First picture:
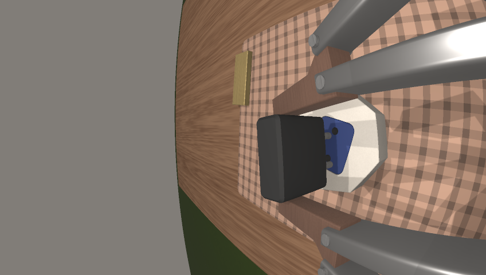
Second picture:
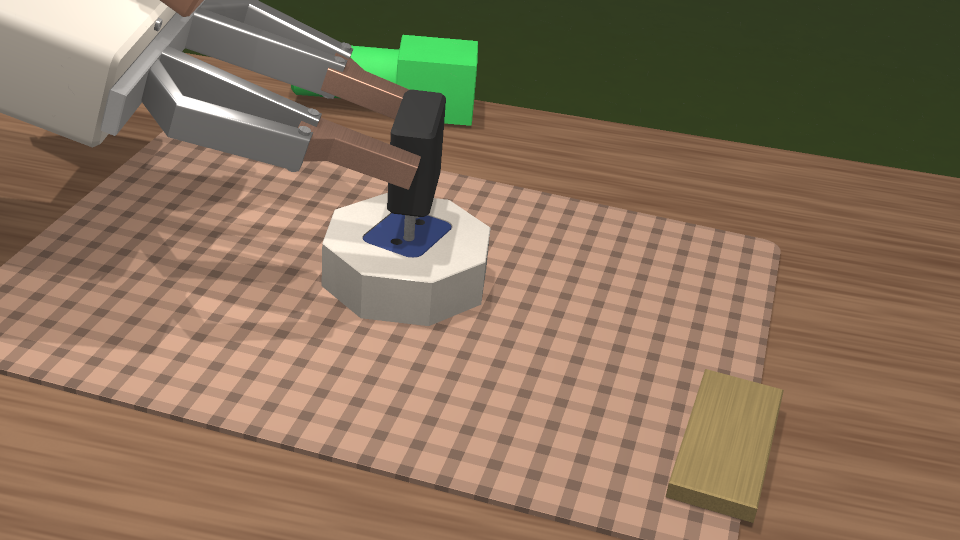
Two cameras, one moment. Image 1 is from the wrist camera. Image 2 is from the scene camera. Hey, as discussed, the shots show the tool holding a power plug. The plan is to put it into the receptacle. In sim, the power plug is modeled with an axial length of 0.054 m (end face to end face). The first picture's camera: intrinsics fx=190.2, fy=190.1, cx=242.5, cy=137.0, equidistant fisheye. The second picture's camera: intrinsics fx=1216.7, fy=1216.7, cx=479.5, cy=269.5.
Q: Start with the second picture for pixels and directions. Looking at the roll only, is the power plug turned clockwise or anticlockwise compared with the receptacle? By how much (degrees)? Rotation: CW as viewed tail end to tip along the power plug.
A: Anticlockwise, 22°

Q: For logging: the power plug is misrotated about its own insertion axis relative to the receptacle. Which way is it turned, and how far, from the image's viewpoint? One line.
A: counterclockwise 22 degrees

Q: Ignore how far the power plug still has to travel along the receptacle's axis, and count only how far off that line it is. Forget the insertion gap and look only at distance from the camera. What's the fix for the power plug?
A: Move it toward the camera.

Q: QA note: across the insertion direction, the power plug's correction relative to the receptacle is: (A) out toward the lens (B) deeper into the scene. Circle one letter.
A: A

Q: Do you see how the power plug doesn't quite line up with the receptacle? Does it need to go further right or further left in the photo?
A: It needs to go further left.

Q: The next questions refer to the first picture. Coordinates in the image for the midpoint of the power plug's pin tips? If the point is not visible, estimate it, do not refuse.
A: (330, 150)

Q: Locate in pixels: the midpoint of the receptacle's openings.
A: (331, 144)

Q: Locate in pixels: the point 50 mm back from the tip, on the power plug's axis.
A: (274, 158)

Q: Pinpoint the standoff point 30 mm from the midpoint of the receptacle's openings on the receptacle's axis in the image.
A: (302, 148)

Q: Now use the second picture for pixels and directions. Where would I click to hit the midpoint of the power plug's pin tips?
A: (412, 227)

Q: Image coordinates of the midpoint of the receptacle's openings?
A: (408, 231)

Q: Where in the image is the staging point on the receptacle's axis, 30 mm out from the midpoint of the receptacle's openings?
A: (411, 168)

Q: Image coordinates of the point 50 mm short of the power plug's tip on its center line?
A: (418, 120)

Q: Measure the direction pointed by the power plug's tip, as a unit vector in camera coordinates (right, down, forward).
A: [-0.08, 0.84, 0.54]

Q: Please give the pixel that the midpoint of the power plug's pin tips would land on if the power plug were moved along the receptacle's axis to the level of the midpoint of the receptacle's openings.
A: (412, 228)

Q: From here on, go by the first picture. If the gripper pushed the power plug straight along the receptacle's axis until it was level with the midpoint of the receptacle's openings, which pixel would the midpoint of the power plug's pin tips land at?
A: (330, 150)
